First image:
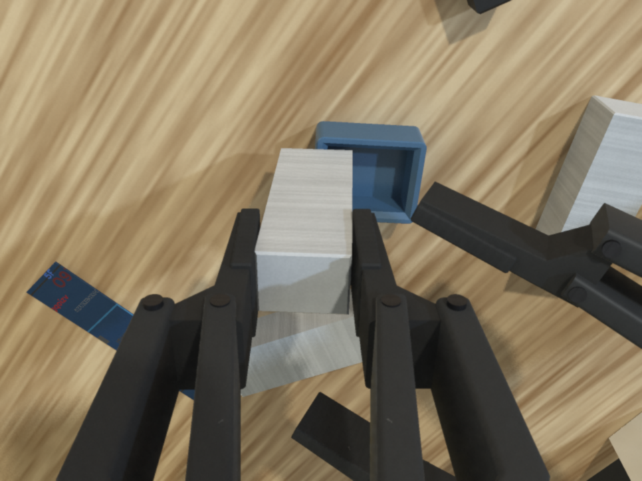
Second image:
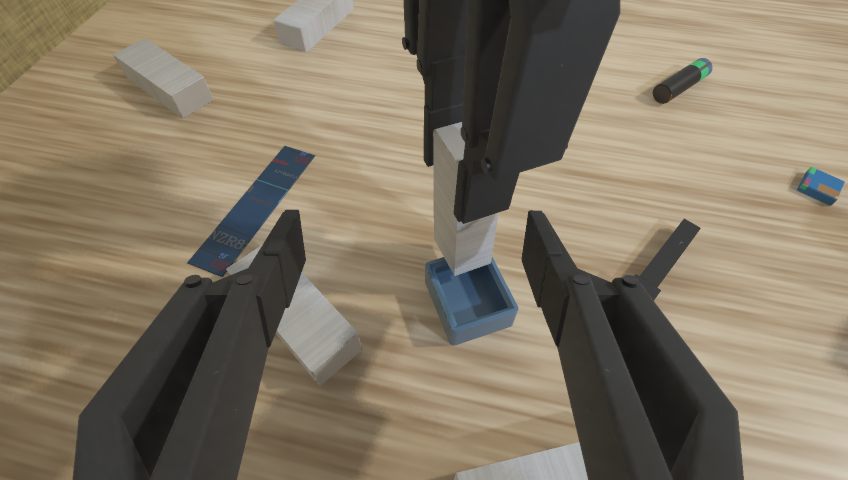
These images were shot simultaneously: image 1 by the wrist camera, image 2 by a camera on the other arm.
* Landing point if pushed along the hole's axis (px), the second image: (461, 252)
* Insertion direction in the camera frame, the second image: [0.00, 0.58, 0.82]
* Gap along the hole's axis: 1.0 mm

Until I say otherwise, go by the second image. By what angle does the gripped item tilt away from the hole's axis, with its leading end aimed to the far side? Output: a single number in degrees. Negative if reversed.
-3

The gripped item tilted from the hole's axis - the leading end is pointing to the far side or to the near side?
Near side

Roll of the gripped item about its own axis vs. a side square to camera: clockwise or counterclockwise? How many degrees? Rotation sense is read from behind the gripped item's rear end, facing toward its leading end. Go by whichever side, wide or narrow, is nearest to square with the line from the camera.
Counterclockwise, 28°

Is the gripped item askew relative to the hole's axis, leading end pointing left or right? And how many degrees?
Right, 2°

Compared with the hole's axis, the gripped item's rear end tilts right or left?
Left
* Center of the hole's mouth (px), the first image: (367, 182)
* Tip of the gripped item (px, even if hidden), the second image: (461, 251)
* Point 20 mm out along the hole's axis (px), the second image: (473, 264)
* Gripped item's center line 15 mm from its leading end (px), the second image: (462, 232)
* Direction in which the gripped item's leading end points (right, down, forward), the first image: [0.05, -0.52, 0.86]

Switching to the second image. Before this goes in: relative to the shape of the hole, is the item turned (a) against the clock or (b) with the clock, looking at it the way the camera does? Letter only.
a

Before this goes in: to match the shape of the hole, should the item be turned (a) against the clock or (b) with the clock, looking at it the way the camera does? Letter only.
b
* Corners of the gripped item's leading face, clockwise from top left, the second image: (435, 239), (467, 228), (489, 263), (454, 275)
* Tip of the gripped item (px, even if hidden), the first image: (316, 173)
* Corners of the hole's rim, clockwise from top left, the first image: (327, 148), (415, 152), (405, 215), (323, 211)
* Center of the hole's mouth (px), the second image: (470, 285)

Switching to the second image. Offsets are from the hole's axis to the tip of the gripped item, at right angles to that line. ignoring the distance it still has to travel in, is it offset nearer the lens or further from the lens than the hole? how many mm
further from the lens, 18.7 mm

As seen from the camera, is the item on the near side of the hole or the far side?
far
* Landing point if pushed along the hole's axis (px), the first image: (316, 172)
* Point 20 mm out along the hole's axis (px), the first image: (372, 208)

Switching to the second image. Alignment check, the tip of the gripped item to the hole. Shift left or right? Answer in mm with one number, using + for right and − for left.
6.7

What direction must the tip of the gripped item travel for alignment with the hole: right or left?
Right
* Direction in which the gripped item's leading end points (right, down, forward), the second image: [0.02, 0.63, 0.78]

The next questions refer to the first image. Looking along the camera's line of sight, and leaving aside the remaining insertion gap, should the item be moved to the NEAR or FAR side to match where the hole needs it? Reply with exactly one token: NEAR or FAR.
FAR

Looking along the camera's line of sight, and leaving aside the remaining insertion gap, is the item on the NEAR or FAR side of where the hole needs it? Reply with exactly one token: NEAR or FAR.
NEAR
